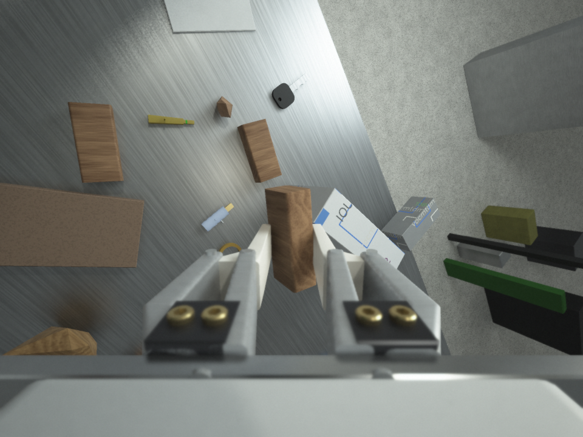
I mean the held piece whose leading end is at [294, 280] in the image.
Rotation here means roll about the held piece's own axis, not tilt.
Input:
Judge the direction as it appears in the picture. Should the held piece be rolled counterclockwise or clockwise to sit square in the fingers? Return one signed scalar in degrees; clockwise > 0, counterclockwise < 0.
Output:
31
